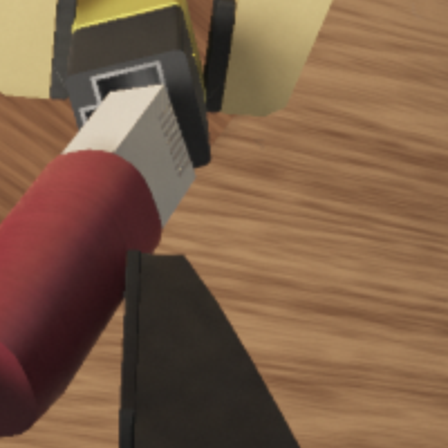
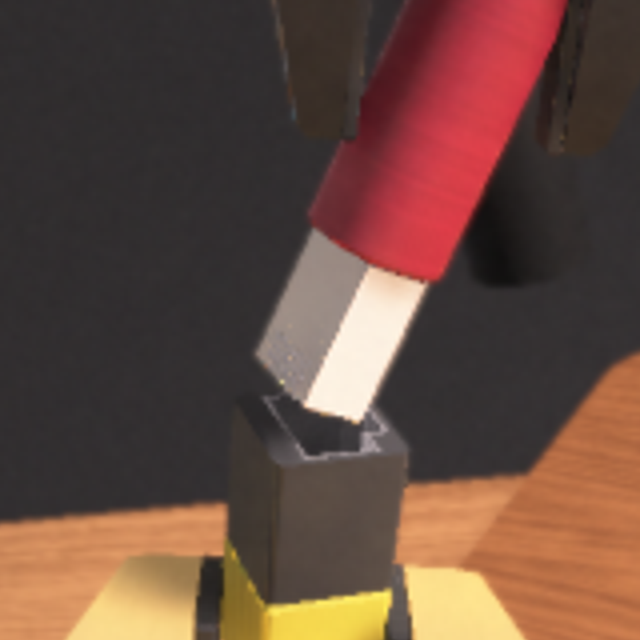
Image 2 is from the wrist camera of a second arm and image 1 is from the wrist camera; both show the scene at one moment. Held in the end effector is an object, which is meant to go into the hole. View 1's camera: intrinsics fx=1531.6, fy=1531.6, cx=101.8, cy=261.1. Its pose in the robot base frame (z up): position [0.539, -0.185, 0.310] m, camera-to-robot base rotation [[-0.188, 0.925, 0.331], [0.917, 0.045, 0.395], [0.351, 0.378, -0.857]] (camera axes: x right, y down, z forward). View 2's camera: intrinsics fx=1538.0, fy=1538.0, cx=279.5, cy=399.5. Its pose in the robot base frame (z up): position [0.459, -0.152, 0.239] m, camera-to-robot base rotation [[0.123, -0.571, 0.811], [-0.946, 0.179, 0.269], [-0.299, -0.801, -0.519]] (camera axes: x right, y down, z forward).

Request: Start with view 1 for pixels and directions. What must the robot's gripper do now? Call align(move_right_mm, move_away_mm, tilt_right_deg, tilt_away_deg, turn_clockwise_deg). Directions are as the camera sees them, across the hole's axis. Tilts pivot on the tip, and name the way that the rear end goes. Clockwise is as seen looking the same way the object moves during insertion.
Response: align(-1.7, 0.0, 21, -9, 4)
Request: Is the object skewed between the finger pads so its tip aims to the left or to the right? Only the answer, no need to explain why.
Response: Right
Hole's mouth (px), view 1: [139, 121]
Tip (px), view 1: [154, 133]
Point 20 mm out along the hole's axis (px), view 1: [138, 196]
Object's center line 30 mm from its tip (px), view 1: [45, 287]
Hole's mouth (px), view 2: [319, 423]
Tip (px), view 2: [306, 389]
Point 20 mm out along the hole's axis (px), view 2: [338, 234]
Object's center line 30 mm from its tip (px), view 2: [440, 104]
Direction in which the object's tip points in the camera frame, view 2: [-0.41, 0.87, 0.27]
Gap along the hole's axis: 3.7 mm
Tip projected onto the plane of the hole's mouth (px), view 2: [302, 423]
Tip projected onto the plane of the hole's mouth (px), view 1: [154, 120]
